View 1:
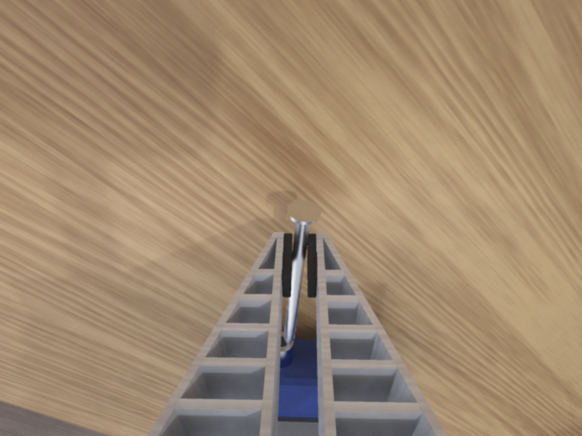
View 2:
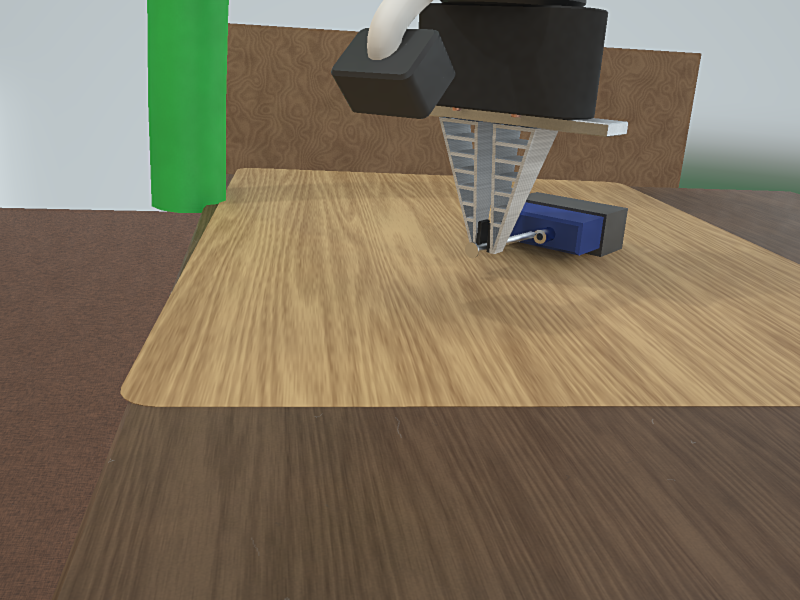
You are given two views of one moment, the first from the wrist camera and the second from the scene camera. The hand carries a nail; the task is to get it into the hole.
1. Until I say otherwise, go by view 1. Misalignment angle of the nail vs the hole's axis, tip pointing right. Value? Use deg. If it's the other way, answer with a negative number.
-2.8
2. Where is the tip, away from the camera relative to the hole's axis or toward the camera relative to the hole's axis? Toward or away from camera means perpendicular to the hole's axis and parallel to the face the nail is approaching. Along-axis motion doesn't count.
Toward
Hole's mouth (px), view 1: (282, 341)
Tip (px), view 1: (288, 345)
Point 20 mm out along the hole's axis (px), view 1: (282, 308)
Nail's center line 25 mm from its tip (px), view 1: (293, 303)
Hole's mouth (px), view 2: (539, 236)
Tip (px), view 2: (536, 233)
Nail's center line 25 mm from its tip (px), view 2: (512, 239)
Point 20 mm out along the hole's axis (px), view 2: (522, 242)
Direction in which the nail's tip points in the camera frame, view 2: [0.66, -0.20, 0.72]
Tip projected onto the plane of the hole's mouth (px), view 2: (536, 233)
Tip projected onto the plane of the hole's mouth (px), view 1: (288, 345)
